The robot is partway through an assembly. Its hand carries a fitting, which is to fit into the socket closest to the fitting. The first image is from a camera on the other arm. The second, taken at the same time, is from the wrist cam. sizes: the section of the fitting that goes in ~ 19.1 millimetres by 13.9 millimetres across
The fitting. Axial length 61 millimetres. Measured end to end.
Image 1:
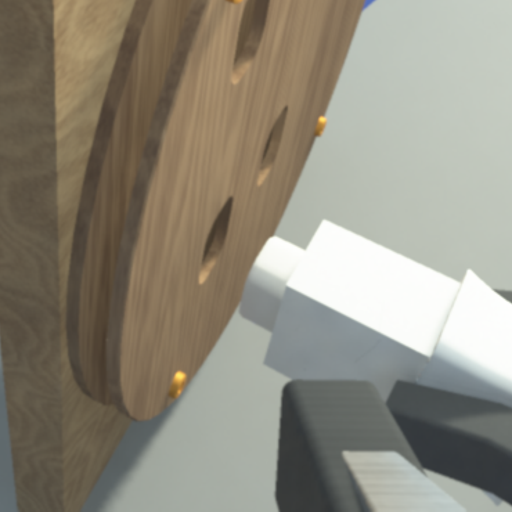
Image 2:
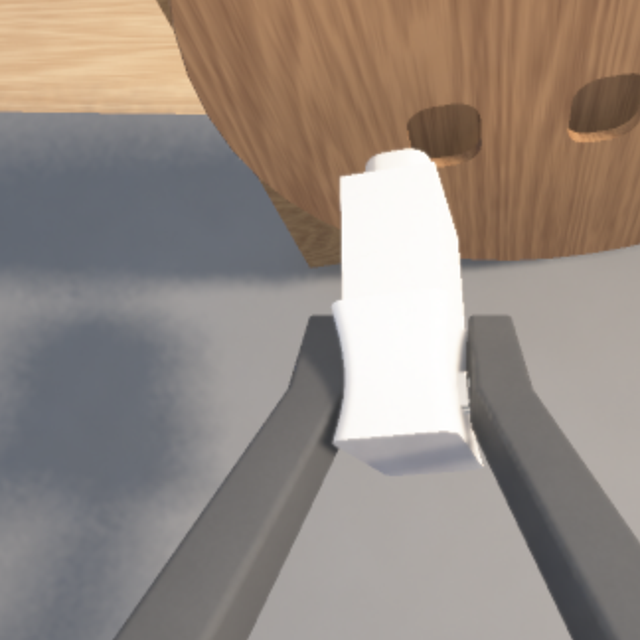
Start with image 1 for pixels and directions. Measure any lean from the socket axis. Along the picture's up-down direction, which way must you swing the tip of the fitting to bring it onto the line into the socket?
Downward

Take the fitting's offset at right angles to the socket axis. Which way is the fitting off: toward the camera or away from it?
Toward the camera, 11 mm.

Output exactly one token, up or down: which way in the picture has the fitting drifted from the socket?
down
